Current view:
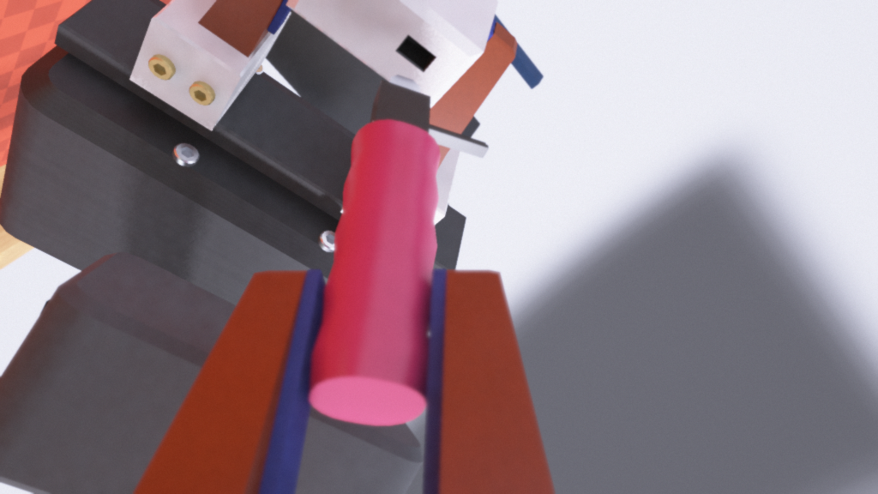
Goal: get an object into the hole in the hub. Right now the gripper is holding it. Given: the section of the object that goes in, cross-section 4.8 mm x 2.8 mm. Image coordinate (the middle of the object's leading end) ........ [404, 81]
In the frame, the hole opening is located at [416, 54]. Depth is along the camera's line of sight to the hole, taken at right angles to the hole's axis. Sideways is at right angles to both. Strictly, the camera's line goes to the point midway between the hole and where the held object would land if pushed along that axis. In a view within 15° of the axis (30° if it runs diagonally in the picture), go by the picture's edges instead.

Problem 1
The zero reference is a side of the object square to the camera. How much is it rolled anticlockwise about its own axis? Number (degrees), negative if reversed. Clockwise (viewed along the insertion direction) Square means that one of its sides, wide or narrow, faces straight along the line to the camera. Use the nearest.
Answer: -13.2
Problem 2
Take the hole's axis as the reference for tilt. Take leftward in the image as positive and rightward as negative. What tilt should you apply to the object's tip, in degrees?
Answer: -9.7°
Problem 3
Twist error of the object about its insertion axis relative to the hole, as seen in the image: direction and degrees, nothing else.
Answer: counterclockwise 14.9°
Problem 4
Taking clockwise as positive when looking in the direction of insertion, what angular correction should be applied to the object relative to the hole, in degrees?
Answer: 14.9°
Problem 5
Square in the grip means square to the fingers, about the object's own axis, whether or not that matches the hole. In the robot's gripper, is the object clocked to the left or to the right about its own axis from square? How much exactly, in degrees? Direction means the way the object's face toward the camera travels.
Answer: right, 23.7°
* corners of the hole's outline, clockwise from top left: [408, 36], [435, 57], [423, 70], [397, 50]
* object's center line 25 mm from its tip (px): [391, 192]
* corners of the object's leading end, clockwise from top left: [397, 74], [413, 79], [410, 87], [394, 82]
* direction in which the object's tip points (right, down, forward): [0.03, -0.77, 0.64]
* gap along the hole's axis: 7.9 mm
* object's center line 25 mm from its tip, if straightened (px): [357, 187]
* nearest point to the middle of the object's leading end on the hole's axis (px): [404, 80]
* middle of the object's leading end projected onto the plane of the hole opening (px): [415, 54]
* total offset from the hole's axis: 0.2 mm
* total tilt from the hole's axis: 10.1°
